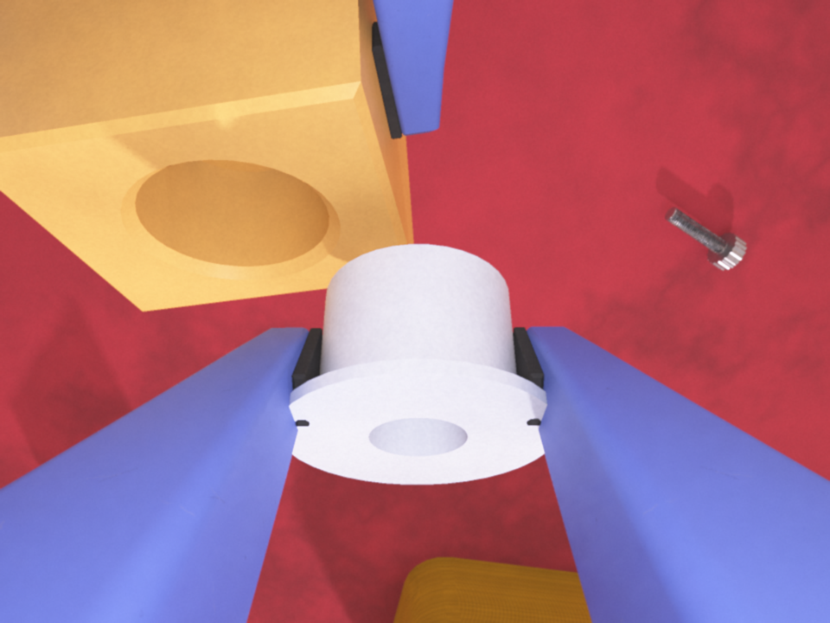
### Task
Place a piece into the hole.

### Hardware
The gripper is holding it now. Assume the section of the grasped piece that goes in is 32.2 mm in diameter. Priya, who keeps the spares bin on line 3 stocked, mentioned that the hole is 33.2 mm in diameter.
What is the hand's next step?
Swing the piece's tail end 4° right and 6° farther from the camera, pivoting on its leading end. Move the piece 32.0 mm left and 2.5 mm closer to the camera. Then push it straight in.
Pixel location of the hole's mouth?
(234, 228)
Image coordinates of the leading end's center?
(417, 301)
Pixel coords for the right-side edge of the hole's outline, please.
(329, 229)
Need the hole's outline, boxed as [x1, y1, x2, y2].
[134, 168, 328, 274]
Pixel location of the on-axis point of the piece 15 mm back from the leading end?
(417, 377)
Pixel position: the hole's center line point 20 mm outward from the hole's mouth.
(227, 331)
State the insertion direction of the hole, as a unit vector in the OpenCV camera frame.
[-0.06, -0.89, 0.44]
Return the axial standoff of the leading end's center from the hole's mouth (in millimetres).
13.4
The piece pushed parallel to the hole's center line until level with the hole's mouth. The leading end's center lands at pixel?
(412, 237)
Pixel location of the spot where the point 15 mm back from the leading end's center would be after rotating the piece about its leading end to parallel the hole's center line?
(423, 381)
